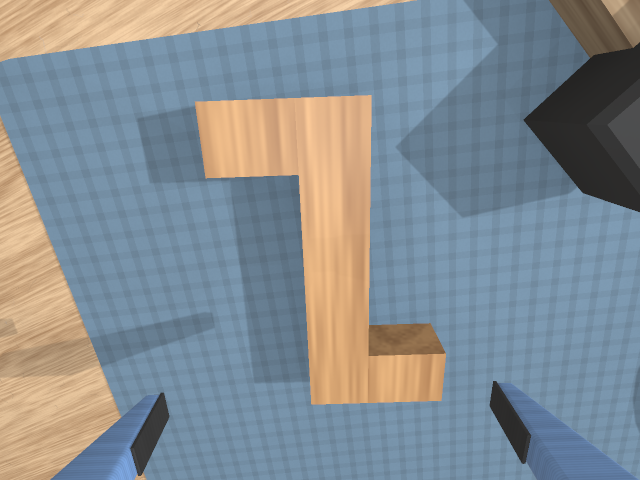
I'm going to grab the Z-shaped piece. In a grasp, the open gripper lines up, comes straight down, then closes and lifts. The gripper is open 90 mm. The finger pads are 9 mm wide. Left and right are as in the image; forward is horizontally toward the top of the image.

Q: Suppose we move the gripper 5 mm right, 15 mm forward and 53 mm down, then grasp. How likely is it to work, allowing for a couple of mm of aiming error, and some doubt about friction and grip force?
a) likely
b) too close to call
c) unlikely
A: c

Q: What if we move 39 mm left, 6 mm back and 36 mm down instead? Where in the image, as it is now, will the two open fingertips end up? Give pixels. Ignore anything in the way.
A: (101, 345) and (340, 336)

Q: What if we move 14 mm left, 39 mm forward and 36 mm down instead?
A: (151, 230) and (419, 220)

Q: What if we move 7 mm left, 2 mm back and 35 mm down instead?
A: (184, 337) and (428, 328)

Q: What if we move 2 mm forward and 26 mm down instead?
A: (195, 341) and (458, 331)

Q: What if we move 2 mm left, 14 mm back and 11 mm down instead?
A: (182, 410) and (463, 400)
